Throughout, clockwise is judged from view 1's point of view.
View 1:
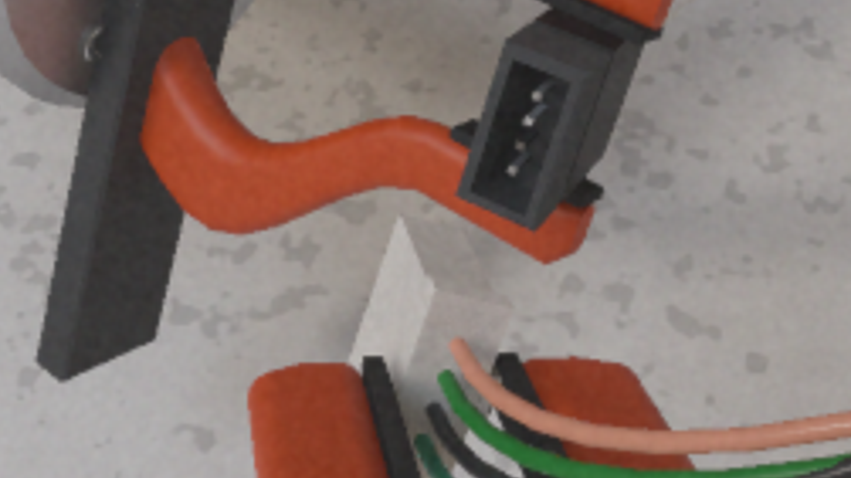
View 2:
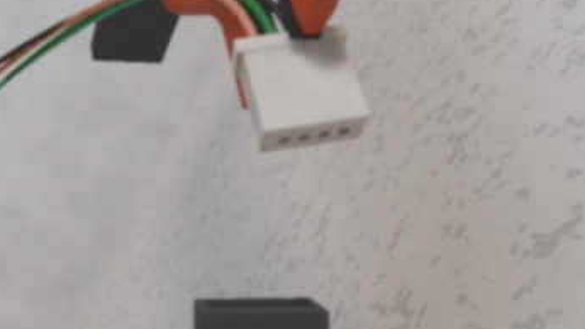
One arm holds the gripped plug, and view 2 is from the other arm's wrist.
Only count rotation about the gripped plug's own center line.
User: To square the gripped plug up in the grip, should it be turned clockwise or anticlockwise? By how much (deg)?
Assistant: Anticlockwise, 16.4 degrees
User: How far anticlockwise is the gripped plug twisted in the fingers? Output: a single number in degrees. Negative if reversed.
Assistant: -16.4
